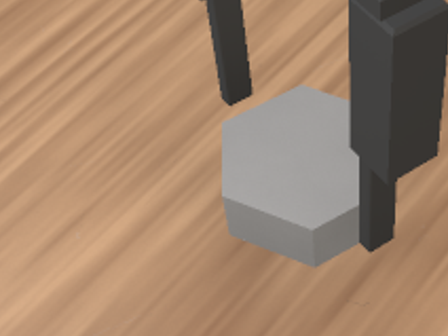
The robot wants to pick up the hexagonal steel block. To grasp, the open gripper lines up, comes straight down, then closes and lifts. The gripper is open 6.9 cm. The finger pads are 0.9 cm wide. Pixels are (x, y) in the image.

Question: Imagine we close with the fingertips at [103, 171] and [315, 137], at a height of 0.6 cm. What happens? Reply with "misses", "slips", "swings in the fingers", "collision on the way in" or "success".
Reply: collision on the way in
